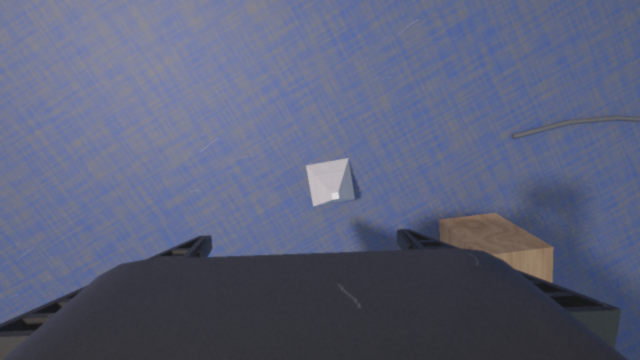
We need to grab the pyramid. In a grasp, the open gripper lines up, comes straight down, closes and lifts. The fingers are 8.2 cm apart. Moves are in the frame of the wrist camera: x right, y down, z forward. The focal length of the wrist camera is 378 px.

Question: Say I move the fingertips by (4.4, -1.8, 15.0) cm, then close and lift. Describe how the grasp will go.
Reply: It's held firmly, and lifts cleanly.

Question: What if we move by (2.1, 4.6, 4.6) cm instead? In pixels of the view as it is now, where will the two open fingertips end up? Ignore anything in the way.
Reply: (271, 310) and (416, 304)

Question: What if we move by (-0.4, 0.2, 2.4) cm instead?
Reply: (217, 238) and (379, 233)
